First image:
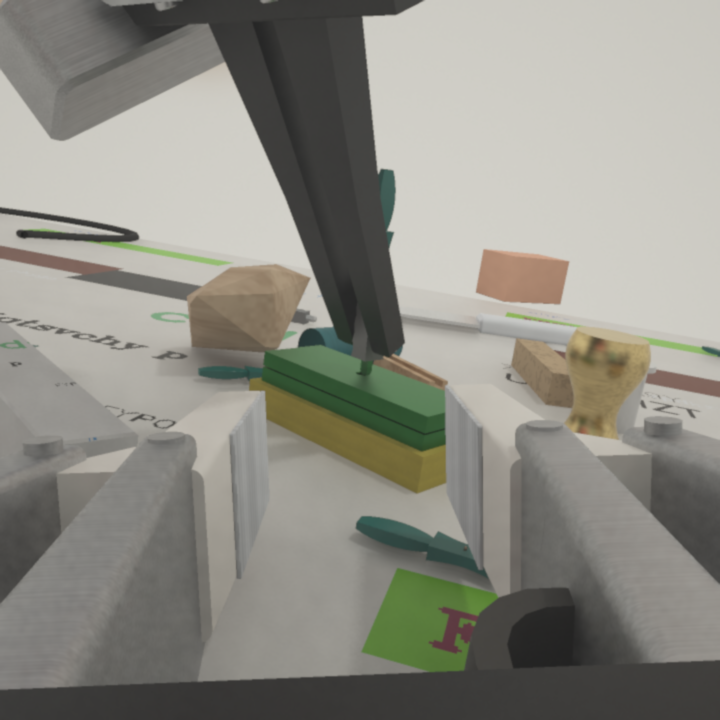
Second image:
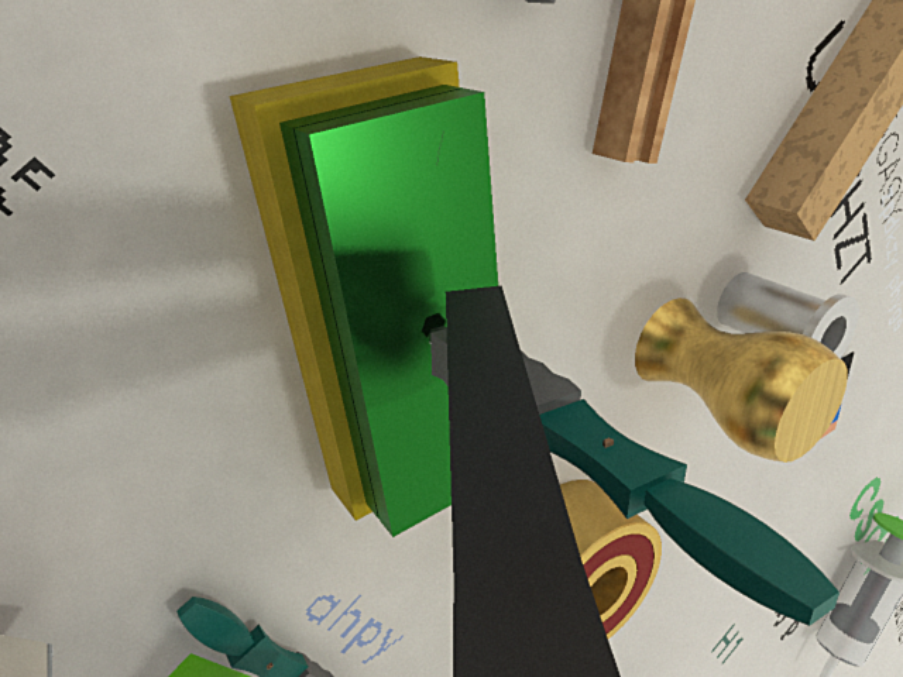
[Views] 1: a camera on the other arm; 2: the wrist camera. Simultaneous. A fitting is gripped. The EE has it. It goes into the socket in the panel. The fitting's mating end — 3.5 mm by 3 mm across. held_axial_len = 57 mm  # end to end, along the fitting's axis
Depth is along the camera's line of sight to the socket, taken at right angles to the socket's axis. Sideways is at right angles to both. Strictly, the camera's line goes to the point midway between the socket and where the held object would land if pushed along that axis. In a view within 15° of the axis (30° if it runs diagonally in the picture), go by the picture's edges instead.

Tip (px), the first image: (365, 374)
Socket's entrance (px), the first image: (362, 373)
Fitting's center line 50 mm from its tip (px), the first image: (384, 194)
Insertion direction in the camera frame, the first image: [-0.14, 0.96, 0.24]
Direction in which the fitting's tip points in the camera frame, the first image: [-0.10, 0.97, 0.23]
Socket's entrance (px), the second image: (434, 326)
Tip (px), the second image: (435, 334)
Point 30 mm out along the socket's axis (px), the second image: (585, 432)
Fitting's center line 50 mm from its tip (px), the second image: (747, 554)
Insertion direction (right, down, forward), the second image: [-0.55, -0.38, 0.75]
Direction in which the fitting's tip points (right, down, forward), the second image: [-0.52, -0.36, 0.77]
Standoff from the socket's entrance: 0 mm
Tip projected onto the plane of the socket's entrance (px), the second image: (434, 334)
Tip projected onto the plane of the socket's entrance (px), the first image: (365, 374)
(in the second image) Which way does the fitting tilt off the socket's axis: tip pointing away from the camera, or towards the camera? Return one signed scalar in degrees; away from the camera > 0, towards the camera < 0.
2
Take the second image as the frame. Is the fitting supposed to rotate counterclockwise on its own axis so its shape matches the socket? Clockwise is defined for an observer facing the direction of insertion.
Yes
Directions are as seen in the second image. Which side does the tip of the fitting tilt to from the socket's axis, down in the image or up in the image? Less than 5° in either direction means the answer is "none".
none
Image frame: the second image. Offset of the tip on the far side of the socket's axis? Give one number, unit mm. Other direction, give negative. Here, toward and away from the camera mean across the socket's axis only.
1
